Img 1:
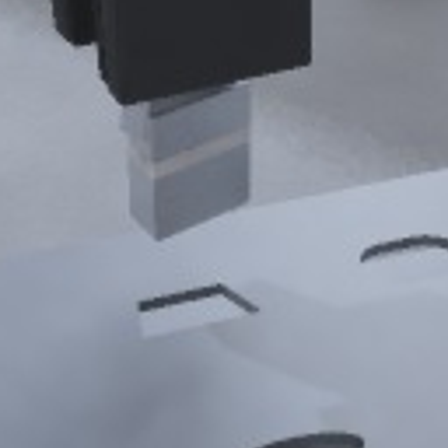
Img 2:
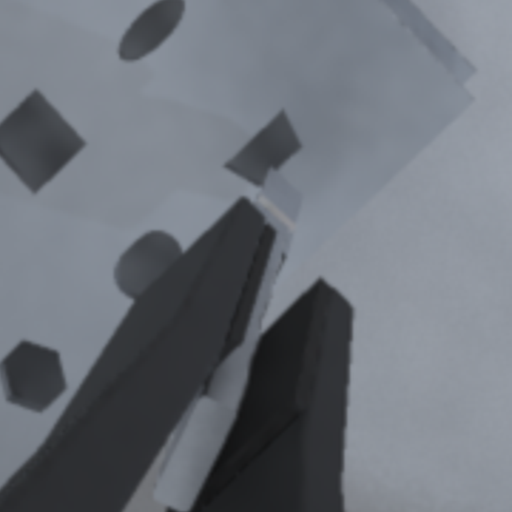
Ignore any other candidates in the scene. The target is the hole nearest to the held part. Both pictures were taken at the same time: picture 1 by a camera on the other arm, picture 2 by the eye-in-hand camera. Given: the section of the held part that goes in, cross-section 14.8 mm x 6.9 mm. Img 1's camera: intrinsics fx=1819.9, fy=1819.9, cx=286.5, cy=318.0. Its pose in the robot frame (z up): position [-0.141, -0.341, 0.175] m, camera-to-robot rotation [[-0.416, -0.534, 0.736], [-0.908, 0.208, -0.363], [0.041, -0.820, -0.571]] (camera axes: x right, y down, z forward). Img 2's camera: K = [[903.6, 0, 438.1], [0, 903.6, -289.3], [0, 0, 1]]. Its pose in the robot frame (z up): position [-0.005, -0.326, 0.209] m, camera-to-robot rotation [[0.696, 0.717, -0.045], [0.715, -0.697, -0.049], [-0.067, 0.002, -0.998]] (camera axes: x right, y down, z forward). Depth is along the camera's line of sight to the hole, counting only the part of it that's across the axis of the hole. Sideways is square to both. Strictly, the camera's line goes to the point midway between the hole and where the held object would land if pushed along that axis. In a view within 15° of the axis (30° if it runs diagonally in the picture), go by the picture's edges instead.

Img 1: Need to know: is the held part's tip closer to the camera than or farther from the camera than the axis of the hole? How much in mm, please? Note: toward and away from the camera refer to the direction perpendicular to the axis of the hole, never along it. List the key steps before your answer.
Img 1: leading end at (183, 213), hole at (191, 308)
Img 2: leading end at (271, 212), hole at (267, 152)
Let g be the gap along the axis, d the offset away from img 1's camera, and s the offset to the right in img 1
s ≈ -1.0 mm
In img 1 it looks 11.2 mm out along the axis: 0.82 g + 0.57 d = 11.2
In img 2 it looks 5.2 mm across the axis (right is positive): 0.76 d - 0.65 s = 5.2
Solving: g = 9.5 mm, d = 6.0 mm
Final answer: 6.0 mm farther

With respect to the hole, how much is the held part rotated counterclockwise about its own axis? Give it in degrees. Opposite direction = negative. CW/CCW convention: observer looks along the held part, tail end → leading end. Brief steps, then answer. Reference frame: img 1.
Across its leading end, its midline runs from (139, 231) to (225, 195)
Matched to the hole, that would run from (129, 224) to (236, 202)
So it's rolled about 20° counterclockwise
Final answer: +20
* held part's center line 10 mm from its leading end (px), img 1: (182, 135)
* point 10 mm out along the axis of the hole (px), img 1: (192, 236)
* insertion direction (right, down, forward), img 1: [-0.04, 0.82, 0.57]
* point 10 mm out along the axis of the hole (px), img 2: (251, 182)
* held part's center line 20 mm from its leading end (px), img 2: (244, 298)
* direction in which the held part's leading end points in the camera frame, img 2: [0.01, -0.06, 1.00]
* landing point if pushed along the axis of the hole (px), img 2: (285, 182)
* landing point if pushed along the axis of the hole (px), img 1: (183, 279)
